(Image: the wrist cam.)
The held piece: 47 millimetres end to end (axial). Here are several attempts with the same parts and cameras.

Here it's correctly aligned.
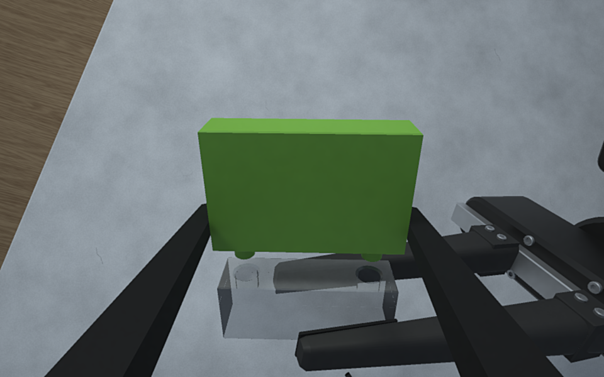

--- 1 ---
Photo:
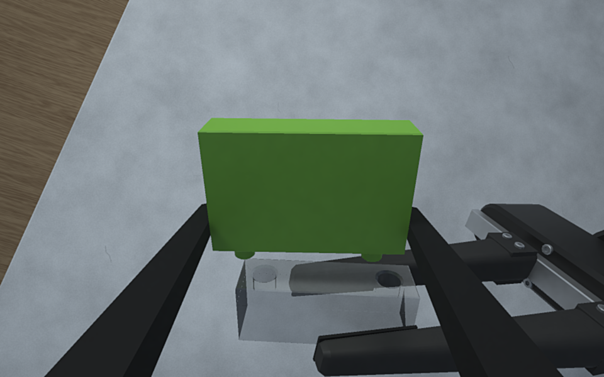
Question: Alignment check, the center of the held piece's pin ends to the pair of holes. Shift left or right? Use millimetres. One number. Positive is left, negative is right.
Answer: -7

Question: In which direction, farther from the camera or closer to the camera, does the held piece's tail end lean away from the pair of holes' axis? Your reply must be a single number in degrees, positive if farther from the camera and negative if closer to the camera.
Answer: -1

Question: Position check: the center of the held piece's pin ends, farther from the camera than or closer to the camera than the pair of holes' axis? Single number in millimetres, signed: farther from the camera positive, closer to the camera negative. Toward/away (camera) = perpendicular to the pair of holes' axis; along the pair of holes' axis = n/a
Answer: 2
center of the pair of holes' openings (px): [326, 276]
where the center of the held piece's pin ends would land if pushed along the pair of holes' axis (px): [307, 272]
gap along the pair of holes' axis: 7 mm

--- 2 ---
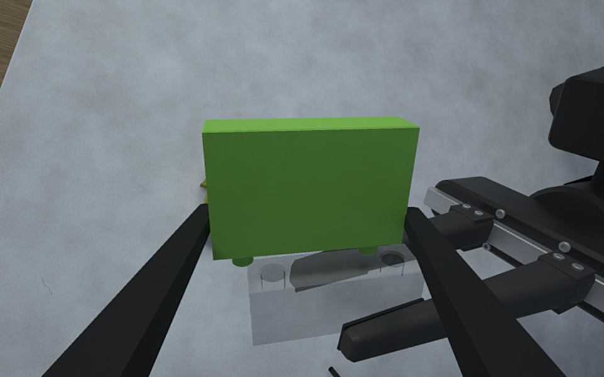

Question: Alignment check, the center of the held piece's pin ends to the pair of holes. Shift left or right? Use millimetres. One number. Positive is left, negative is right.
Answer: -10

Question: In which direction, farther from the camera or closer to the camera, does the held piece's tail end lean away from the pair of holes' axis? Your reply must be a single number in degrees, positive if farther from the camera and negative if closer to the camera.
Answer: 2

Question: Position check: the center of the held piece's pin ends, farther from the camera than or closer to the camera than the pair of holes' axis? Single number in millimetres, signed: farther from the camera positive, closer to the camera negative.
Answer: -1
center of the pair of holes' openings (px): [334, 265]
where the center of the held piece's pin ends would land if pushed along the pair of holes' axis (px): [306, 266]
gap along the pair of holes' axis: 4 mm

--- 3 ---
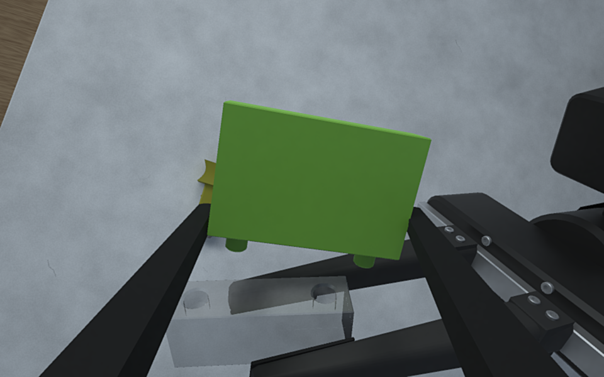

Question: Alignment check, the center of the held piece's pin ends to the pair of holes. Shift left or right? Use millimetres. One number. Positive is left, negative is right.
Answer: 14

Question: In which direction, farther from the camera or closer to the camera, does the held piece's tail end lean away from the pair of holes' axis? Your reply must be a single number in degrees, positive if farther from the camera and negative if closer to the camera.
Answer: 13

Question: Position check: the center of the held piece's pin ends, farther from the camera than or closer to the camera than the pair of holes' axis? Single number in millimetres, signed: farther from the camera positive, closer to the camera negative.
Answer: 5
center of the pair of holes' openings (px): [260, 295]
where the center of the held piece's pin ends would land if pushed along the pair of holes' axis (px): [300, 284]
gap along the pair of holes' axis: 13 mm

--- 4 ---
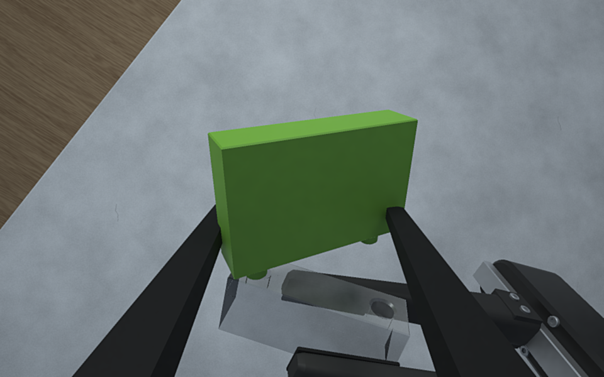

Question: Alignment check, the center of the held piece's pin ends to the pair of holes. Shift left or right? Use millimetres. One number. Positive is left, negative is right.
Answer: -5

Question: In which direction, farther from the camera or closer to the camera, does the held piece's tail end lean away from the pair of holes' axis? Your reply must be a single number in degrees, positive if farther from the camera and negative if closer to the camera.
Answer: -4

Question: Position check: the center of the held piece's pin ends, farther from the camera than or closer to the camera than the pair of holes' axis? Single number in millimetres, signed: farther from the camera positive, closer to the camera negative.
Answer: 5
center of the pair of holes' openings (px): [320, 288]
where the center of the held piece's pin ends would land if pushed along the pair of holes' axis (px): [310, 274]
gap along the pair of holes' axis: 9 mm

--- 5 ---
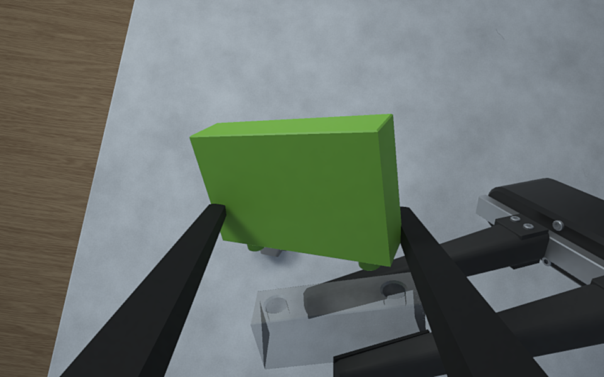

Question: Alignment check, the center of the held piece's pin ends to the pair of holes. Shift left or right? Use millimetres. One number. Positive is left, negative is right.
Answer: -6

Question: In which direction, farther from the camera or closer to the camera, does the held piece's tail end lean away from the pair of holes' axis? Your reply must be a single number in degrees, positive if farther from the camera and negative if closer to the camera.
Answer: 0
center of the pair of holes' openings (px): [333, 296]
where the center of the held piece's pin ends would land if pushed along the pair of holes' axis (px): [318, 299]
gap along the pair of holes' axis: 20 mm

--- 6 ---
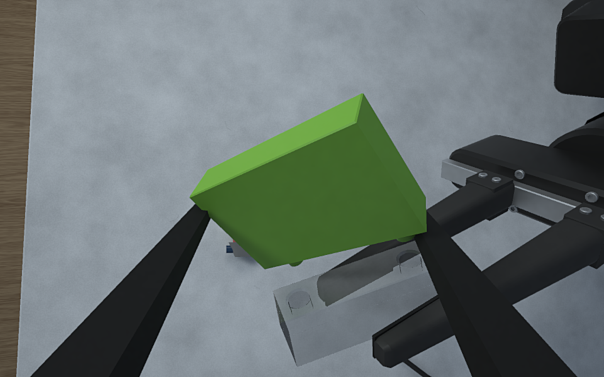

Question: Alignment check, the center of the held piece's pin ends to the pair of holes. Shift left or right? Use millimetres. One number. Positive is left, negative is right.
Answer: 0

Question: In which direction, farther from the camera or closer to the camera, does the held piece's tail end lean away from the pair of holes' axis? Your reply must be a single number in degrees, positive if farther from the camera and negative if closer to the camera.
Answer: -3

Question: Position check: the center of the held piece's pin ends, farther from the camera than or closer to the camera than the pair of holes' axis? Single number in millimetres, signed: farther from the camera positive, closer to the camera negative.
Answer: 0
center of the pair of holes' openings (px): [354, 277]
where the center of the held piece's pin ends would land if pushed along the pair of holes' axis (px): [354, 278]
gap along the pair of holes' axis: 14 mm

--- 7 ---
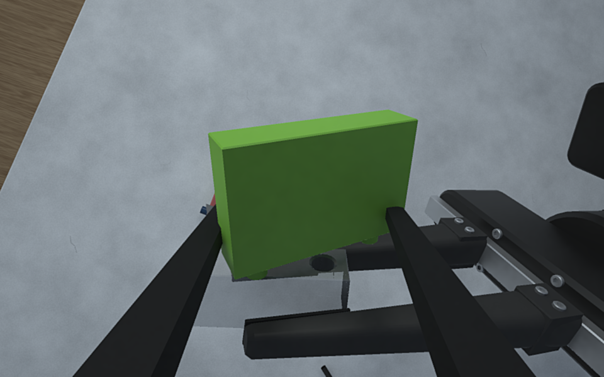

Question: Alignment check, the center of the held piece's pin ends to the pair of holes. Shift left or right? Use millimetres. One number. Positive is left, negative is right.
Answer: 20

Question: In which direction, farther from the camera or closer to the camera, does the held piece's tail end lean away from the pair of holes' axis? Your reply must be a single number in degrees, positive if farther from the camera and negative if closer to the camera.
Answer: 1
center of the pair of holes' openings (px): [260, 260]
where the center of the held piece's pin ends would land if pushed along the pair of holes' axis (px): [316, 261]
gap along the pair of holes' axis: 2 mm
